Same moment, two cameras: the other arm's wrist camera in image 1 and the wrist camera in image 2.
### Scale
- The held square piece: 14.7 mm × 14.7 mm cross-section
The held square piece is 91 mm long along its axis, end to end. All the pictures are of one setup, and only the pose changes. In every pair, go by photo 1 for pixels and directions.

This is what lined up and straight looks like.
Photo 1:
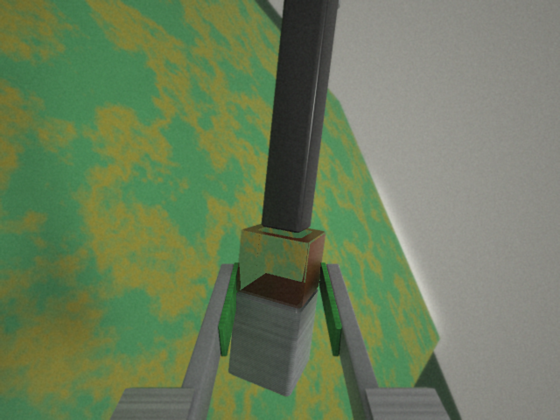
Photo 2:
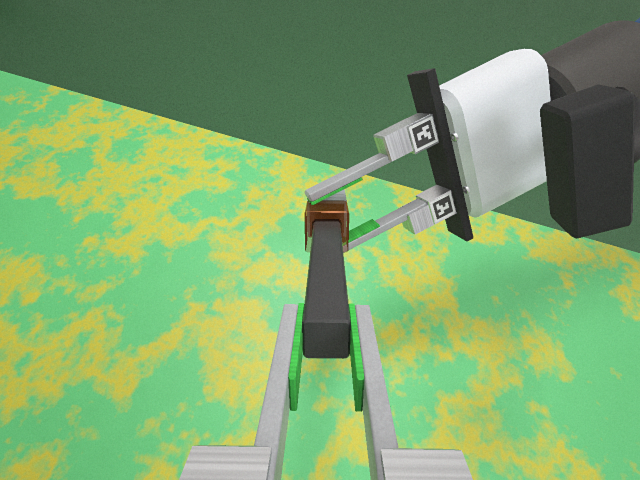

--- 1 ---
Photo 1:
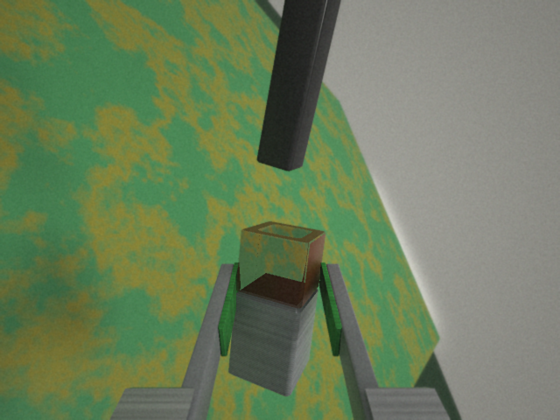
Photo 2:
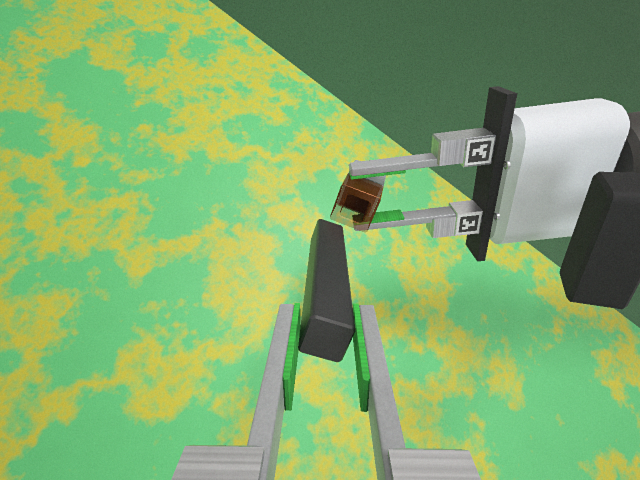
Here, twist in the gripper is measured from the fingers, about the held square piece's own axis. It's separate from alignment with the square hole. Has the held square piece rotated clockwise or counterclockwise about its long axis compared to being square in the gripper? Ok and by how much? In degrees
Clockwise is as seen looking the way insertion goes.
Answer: clockwise, 19°
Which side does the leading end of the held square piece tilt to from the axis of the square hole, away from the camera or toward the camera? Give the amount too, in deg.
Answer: away, 13°
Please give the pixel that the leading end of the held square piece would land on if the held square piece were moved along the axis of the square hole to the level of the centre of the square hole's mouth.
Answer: (273, 223)

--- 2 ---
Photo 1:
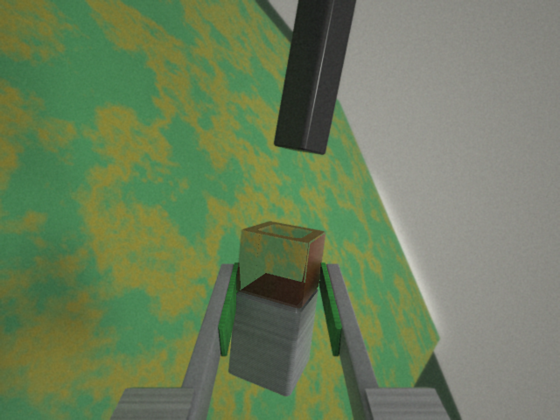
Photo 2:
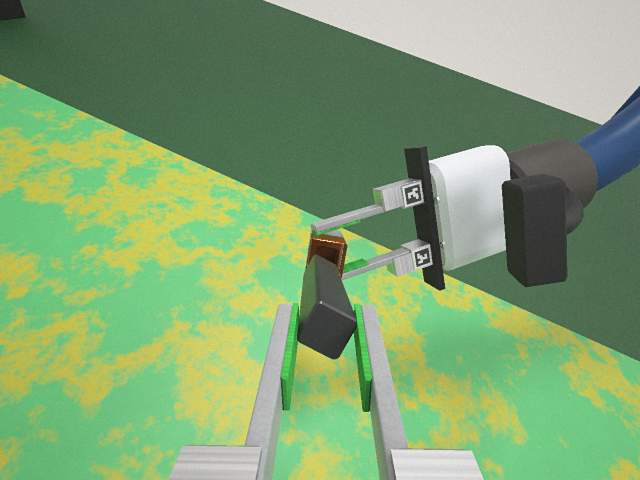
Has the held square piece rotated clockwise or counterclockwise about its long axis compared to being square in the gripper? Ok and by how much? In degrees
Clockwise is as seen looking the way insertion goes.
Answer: clockwise, 28°
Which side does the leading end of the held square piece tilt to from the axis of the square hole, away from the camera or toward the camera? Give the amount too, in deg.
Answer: away, 1°
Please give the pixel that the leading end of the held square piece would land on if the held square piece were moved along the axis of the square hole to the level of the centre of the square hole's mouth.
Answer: (290, 228)

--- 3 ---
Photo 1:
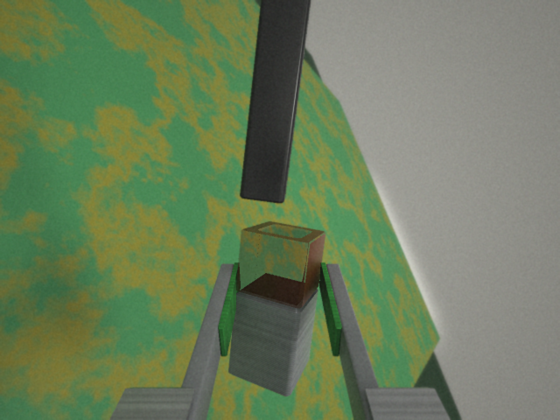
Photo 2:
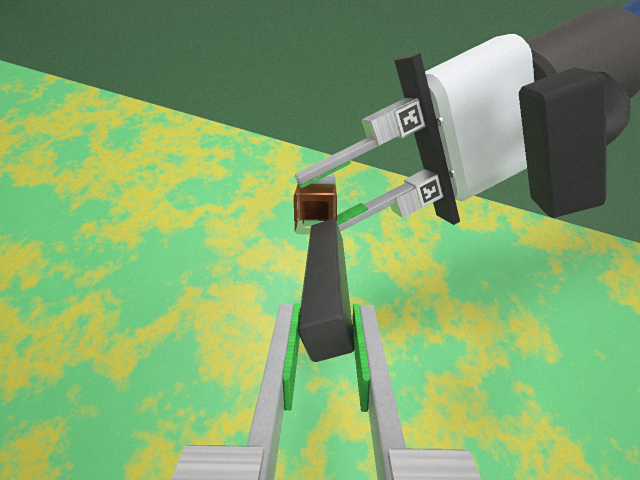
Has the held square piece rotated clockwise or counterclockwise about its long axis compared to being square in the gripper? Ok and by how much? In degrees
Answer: counterclockwise, 19°
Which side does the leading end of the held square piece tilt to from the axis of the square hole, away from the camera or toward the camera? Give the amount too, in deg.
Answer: 0°
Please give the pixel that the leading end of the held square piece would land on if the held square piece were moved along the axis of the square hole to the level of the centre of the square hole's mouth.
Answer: (260, 229)
